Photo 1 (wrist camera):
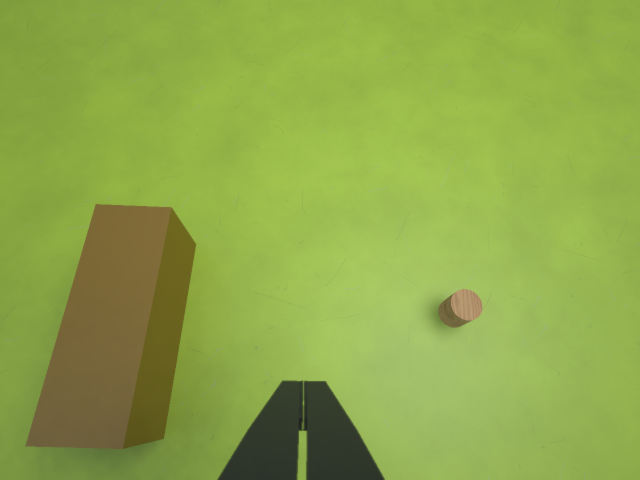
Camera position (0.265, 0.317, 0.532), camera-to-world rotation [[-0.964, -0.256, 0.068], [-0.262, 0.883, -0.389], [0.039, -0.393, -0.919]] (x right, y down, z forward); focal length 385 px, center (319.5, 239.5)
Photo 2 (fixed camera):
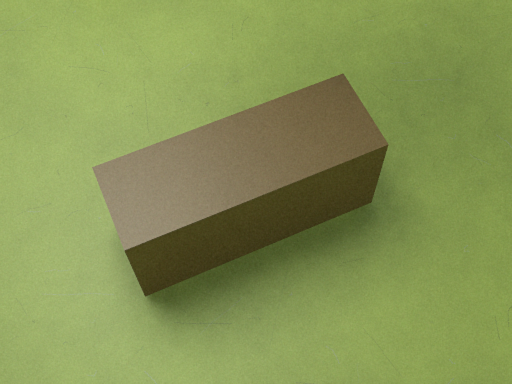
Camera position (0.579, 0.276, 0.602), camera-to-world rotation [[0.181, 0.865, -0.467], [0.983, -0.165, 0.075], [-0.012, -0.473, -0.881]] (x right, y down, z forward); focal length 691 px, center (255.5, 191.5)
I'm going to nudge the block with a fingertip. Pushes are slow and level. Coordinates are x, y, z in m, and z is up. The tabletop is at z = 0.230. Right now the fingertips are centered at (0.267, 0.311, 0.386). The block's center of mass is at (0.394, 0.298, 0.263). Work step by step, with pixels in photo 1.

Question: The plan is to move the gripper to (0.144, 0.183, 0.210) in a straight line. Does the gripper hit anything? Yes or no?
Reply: Path of the gripper's tip: (303, 386) to (478, 284)
Height above the table: 0.156 m to -0.020 m
After 0.180 m, a finger hits the cylinder at (455, 301).
Answer: Yes
